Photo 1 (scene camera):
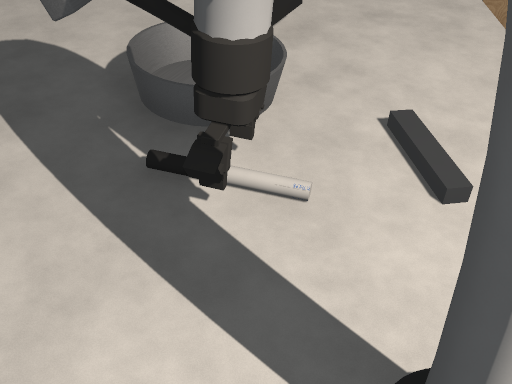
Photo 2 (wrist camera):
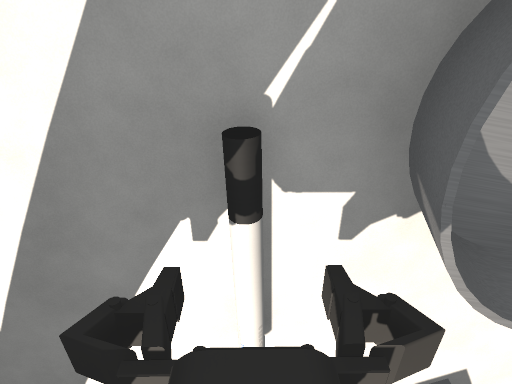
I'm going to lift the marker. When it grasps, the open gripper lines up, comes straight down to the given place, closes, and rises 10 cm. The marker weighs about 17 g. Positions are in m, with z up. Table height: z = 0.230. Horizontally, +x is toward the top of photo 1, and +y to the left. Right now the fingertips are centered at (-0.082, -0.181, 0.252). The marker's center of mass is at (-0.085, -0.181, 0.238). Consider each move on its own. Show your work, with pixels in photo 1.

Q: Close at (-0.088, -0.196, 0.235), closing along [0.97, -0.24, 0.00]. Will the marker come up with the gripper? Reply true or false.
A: Open fingertips: (234, 204) and (254, 158)
Their height above the table: 0.005 m
Way in: clear.
The fingers overlap it by 0.011 m from their tips.
Width at the pads: 0.015 m
Once gripped, the pads press on it head-on.
Weight: about 17 g
Center of mass: (227, 174), 0.016 m horizontally from the middle of where it's gripped
The pads can hold that.
Answer: true

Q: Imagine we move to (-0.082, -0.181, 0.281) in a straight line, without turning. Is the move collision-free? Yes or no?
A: Path of the gripper's tip: (228, 159) to (229, 129)
Height above the table: 0.022 m to 0.051 m
Nothing is in the way.
Answer: Yes

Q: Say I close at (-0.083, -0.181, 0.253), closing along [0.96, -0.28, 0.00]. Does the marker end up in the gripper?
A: Open fingertips: (214, 181) and (240, 137)
Their height above the table: 0.023 m
Way in: clear.
Between the pads: nothing. They close 0.007 m short of it.
Answer: No.
